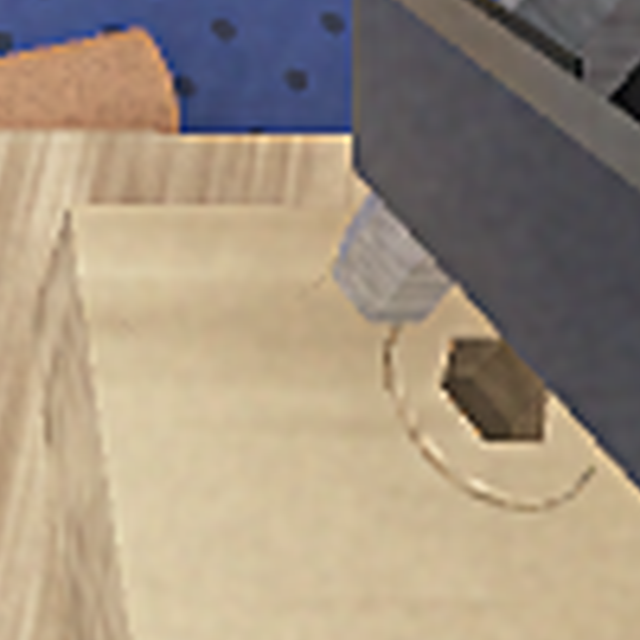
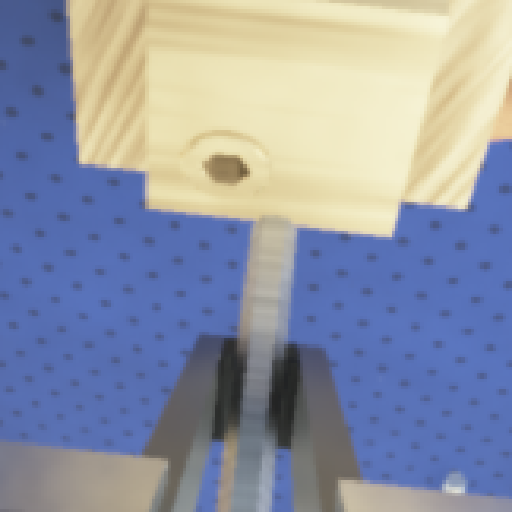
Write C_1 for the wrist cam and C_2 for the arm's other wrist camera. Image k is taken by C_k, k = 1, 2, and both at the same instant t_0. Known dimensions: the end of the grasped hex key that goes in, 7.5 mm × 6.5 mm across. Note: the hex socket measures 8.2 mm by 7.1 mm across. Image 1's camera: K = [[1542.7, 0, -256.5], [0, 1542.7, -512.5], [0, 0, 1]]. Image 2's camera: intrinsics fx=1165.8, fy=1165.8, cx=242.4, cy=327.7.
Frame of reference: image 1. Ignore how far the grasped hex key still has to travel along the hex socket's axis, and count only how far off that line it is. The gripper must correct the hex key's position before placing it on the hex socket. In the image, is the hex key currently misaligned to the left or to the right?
To the left
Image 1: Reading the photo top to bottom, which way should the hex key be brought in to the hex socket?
Toward the bottom
